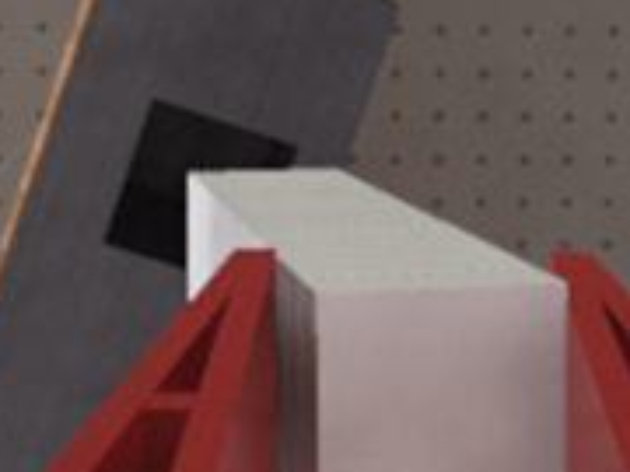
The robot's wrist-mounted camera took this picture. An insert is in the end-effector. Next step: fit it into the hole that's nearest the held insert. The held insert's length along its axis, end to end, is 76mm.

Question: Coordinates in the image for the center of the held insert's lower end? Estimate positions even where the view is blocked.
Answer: x=263, y=245
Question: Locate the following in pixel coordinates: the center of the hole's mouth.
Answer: x=201, y=195
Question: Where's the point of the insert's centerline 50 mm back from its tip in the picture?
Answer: x=359, y=336
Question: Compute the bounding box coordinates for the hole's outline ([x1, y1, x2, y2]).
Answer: [101, 97, 300, 291]
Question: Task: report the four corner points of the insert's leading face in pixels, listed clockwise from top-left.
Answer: x=188, y=173, x=336, y=169, x=337, y=317, x=189, y=324
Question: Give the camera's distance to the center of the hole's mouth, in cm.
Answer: 19.6 cm
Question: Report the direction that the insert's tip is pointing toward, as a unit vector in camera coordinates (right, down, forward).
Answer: [-0.20, 0.01, 0.98]
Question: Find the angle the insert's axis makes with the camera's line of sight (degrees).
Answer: 11 deg
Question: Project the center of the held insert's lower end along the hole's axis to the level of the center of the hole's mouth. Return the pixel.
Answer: x=260, y=210
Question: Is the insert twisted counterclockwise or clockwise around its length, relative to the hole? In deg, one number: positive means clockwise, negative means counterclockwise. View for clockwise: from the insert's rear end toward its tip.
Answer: -19
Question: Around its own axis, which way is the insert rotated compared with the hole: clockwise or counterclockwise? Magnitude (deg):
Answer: counterclockwise, 19 deg
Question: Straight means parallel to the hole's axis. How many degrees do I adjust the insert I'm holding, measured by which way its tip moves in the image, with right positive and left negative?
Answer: 7°
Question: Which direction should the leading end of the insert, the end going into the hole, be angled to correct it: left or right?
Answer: right
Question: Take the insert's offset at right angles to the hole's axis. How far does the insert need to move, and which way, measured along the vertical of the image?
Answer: 1.9 mm toward the top
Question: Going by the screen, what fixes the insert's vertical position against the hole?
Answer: Bring it higher
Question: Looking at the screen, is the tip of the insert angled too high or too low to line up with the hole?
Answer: Too low
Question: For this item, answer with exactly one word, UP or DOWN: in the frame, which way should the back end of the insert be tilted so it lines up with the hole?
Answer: DOWN
